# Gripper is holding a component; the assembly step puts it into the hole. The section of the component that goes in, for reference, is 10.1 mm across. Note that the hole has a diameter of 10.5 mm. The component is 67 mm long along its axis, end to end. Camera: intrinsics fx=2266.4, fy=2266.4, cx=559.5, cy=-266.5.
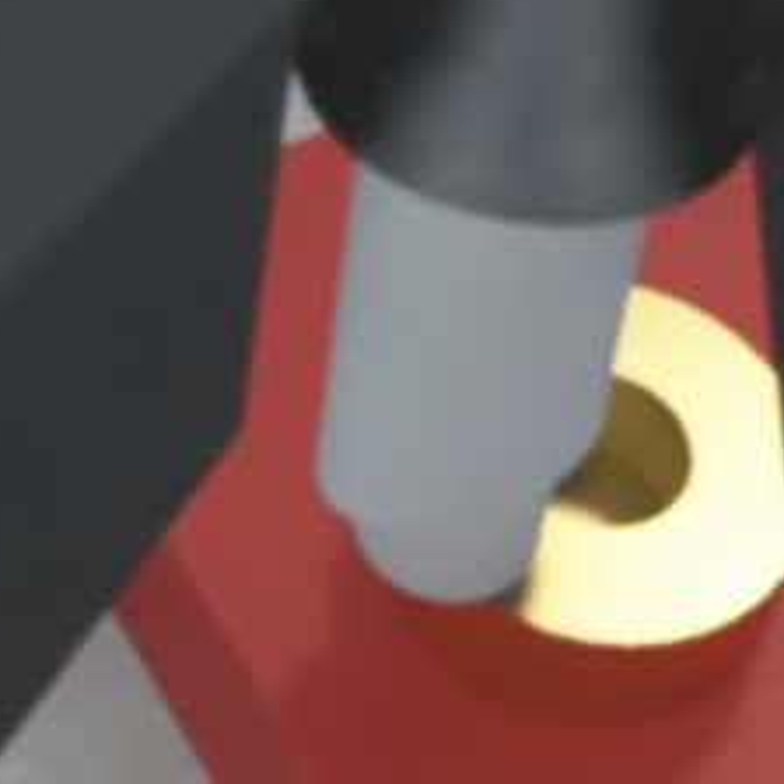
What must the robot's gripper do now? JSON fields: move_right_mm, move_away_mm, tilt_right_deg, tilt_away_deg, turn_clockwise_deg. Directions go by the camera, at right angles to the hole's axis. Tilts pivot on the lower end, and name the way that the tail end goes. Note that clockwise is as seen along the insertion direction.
{"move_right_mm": 7.1, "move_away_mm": 8.1, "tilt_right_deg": 2, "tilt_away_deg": -4, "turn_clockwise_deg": 0}
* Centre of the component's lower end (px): [448, 524]
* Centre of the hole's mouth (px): [602, 447]
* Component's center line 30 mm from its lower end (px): [525, 88]
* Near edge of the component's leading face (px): [427, 598]
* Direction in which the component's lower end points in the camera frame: [-0.14, 0.85, 0.51]
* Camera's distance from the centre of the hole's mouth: 13.2 cm
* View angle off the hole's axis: 38 degrees
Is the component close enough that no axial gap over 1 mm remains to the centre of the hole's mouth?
Yes
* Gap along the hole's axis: 0.9 mm
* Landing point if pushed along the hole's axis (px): [446, 535]
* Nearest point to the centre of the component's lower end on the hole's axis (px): [605, 436]
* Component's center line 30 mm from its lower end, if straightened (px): [533, 124]
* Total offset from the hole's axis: 10.8 mm
